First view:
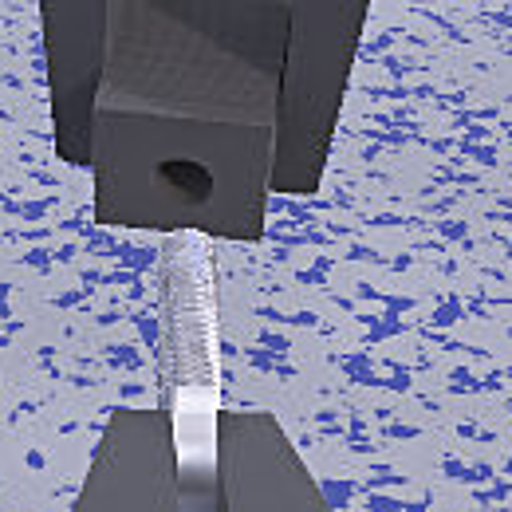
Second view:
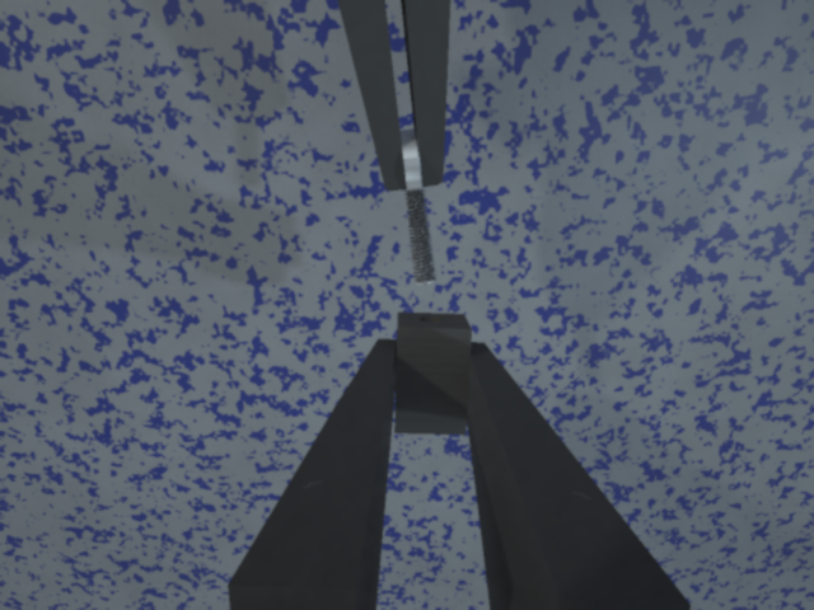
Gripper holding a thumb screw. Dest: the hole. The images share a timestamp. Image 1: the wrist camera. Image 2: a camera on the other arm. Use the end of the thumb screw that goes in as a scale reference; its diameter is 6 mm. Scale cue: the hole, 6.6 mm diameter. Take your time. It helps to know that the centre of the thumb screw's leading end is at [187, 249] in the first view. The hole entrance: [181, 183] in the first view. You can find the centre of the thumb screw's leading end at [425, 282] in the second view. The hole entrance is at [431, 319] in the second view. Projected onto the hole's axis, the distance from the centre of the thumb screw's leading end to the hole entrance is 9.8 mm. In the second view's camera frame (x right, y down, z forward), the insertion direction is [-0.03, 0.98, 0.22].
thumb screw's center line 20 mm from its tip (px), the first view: [189, 399]
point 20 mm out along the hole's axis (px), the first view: [152, 319]
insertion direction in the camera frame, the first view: [0.17, -0.71, 0.68]
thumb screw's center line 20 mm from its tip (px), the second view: [415, 203]
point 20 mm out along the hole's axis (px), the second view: [434, 242]
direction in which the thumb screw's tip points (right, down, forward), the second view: [0.12, 0.97, 0.22]
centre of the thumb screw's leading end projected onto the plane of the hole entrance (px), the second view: [423, 319]
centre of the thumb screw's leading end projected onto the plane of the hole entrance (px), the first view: [200, 185]
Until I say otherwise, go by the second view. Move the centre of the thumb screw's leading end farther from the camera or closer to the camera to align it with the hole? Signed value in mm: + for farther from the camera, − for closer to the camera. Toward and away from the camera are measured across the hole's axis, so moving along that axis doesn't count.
0.2
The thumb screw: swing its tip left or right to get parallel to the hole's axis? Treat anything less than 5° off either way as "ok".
left
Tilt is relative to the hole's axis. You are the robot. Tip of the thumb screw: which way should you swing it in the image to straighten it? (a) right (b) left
b
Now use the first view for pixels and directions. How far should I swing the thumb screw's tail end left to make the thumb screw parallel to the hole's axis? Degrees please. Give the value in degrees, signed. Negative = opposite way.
9
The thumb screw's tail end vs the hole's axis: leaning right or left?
right
